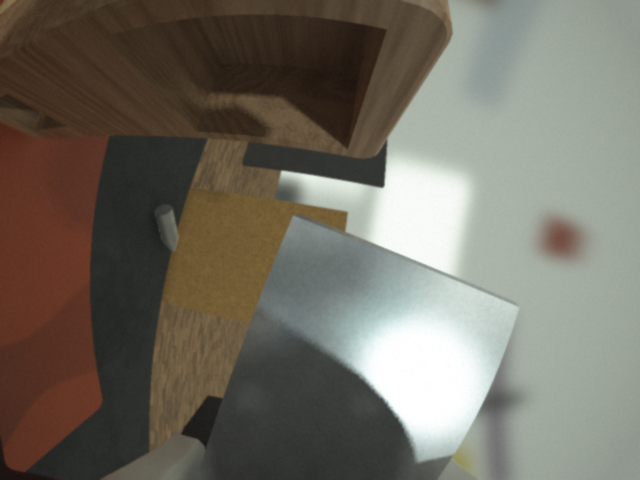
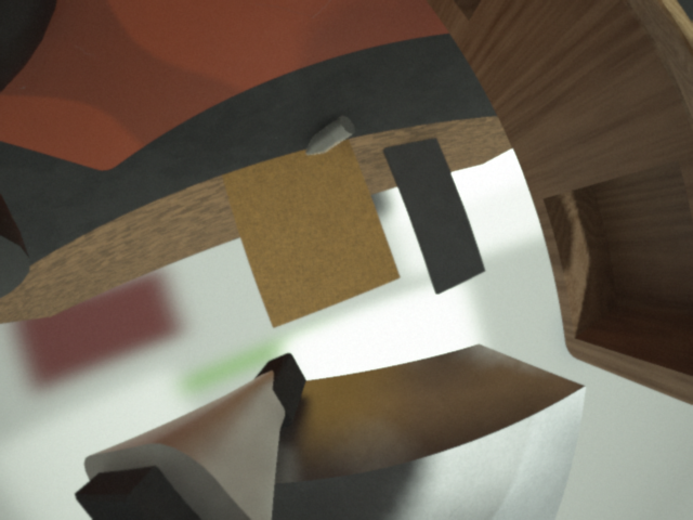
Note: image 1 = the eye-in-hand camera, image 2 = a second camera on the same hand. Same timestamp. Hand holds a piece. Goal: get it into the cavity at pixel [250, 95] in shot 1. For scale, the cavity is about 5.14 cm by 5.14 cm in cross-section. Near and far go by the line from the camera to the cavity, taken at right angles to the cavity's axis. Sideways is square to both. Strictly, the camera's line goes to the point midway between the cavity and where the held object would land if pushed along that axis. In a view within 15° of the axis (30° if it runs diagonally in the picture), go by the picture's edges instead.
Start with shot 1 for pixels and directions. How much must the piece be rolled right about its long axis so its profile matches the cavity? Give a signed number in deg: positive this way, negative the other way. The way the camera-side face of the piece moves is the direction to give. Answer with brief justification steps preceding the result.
Across its tip, its midline runs from [304, 234] to [461, 296]
Matched to the cavity, that would run from [304, 233] to [460, 295]
So it's rolled about 1° left
Answer: 1
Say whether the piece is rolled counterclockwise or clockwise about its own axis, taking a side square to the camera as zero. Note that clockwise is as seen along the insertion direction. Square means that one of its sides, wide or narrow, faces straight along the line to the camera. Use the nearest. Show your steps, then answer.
Across its tip, its midline runs from [304, 234] to [461, 296]
Square to the camera, that would run from [307, 238] to [470, 296]
So it's rolled about 14° clockwise
Answer: Clockwise
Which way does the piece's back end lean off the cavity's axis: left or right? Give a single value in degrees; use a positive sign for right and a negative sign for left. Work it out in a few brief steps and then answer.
Tip at [388, 267]
50 mm back along its center line: [321, 426]
If it were straight, that would be at [353, 424]
The difference has a component of 34.7 px left
At about 3.31 px/mm, that's 34.7 / 3.31 = 10.5 mm
Its back end leans asin(10.5 / 50) = 12° that way, so its tip points right
Answer: -12
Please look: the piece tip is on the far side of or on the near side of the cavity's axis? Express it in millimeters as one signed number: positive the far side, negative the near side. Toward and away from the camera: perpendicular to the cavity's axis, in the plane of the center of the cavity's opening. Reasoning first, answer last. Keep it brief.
Shot 1: tip at [388, 267], cavity at [250, 95]
Shot 2: tip at [520, 430], cavity at [620, 275]
Let g be the gap along the axis, d the offset away from shot 1's camera, and s the offset to the right in shot 1
s ≈ 41.4 mm
In shot 1 it looks 30.2 mm out along the axis: 0.87 g + 0.46 d - 0.18 s = 30.2
In shot 2 it looks 27.1 mm across the axis (down is positive): -0.5 d + 0.86 s = 27.1
Solving: g = 34.3 mm, d = 17.0 mm
Answer: 17.0
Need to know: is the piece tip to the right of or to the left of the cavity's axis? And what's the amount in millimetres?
Right, 41.4 mm
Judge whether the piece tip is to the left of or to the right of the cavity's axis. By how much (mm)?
Right, 41.4 mm
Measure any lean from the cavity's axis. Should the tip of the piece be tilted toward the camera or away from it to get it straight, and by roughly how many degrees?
Toward the camera, 5°
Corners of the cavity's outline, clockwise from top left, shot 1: [105, 35], [387, 29], [347, 149], [196, 131]
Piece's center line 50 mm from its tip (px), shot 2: [370, 481]
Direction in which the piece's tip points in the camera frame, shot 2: [0.98, -0.14, 0.12]
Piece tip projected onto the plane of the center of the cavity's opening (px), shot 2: [592, 380]
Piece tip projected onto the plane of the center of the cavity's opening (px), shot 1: [403, 150]
